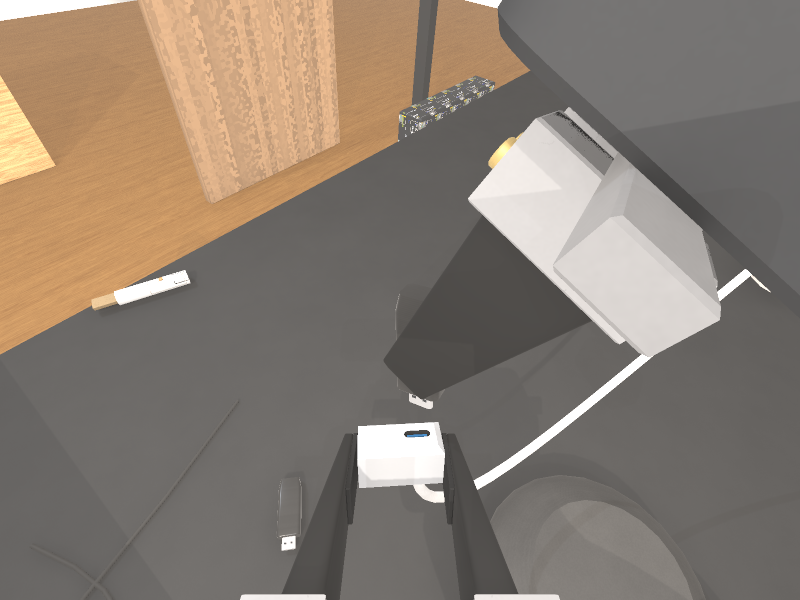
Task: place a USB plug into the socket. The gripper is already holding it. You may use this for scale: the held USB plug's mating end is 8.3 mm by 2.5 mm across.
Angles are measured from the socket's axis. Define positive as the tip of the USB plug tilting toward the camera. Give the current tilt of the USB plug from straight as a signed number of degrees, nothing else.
-4
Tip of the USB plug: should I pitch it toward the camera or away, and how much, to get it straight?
Toward, 4°
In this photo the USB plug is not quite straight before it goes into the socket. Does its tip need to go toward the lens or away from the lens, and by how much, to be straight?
Toward the lens, 4°
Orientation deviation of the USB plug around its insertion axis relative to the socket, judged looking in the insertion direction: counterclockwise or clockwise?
clockwise
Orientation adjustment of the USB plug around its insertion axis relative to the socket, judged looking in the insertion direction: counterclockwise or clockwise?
counterclockwise
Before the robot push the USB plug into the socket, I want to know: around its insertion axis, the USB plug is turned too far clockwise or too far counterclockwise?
Too far clockwise
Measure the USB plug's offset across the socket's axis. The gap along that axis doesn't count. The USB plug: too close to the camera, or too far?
Too far
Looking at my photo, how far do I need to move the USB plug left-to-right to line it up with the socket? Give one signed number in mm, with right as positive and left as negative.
-0.8 mm
